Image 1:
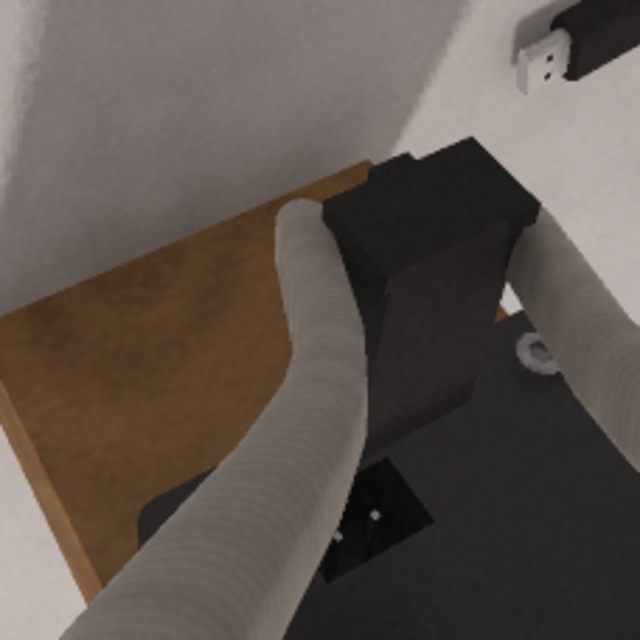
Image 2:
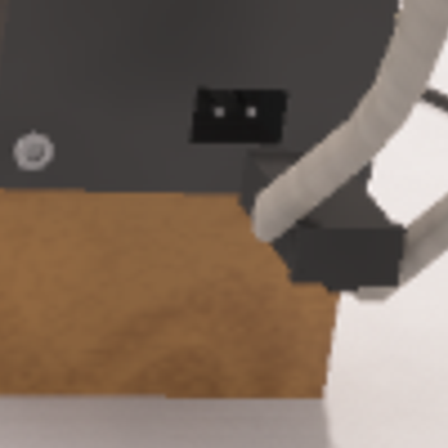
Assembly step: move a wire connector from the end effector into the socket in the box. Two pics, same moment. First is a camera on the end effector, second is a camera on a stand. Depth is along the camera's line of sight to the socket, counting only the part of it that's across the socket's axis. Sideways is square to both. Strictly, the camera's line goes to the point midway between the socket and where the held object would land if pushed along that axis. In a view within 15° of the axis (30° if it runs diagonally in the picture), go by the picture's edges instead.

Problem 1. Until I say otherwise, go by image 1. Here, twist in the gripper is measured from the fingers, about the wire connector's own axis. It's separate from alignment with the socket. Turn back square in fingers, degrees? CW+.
+29°
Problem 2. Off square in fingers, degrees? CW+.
-29°
